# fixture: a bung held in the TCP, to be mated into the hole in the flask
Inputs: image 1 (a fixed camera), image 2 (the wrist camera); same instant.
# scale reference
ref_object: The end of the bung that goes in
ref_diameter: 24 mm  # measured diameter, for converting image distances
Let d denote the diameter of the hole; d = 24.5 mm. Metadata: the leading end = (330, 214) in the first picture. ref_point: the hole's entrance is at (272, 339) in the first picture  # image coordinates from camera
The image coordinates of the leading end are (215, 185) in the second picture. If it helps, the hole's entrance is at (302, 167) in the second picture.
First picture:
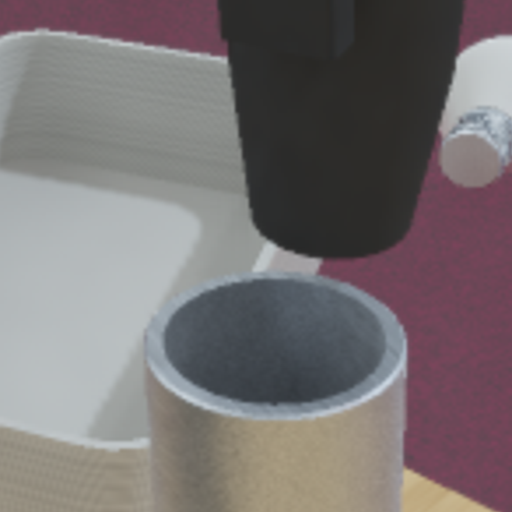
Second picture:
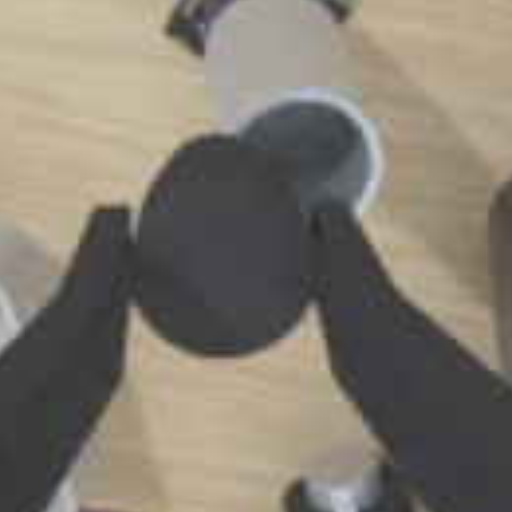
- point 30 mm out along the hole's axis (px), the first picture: (270, 104)
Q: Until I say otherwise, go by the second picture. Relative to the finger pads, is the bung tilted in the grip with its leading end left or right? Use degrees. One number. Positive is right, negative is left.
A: 0
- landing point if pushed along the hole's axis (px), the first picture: (329, 271)
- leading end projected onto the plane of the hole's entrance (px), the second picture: (214, 169)
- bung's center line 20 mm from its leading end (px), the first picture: (340, 63)
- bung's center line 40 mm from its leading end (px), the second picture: (223, 272)
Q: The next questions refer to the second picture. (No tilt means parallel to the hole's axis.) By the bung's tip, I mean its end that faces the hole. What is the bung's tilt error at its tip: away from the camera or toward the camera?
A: The tip is off by 3° away from the camera.
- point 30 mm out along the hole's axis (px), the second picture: (319, 234)
